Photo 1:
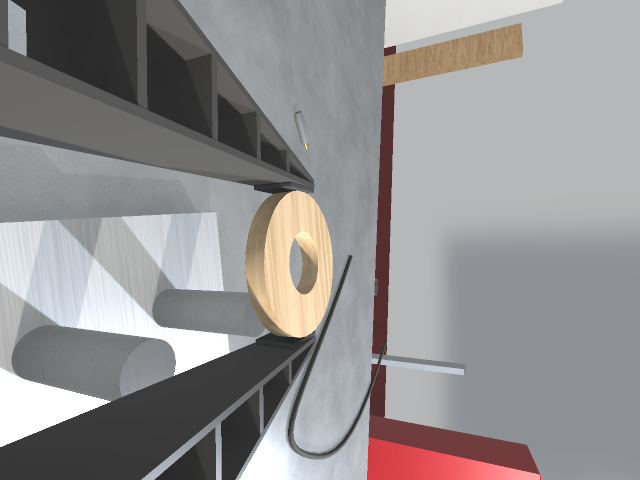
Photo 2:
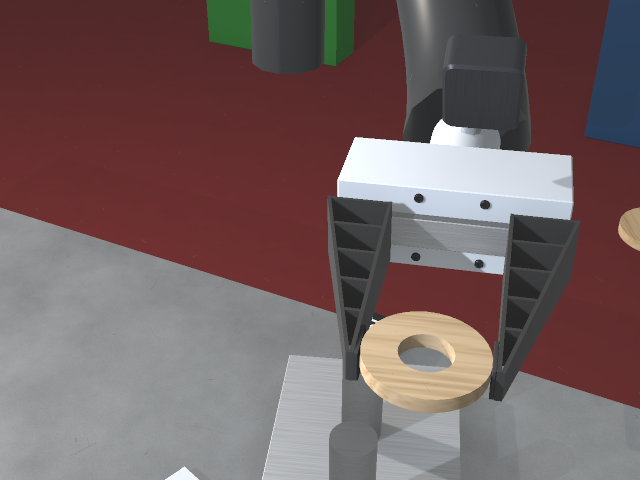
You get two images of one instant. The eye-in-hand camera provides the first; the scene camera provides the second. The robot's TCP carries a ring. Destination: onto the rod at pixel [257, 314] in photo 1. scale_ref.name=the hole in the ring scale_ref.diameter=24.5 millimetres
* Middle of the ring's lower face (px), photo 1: (288, 263)
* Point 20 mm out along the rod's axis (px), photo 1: (293, 317)
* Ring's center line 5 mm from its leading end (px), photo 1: (299, 263)
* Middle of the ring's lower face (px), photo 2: (424, 366)
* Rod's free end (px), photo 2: (353, 438)
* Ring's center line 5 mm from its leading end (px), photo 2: (425, 357)
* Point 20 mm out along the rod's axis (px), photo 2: (354, 405)
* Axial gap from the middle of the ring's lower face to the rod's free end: 29.5 mm
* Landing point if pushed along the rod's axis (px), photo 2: (420, 415)
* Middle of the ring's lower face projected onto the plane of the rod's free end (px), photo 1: (228, 263)

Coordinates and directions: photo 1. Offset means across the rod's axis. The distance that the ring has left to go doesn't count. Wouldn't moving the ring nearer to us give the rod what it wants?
No

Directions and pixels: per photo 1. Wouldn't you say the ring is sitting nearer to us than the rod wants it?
Yes

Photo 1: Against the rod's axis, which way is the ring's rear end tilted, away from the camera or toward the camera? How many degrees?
1 deg toward
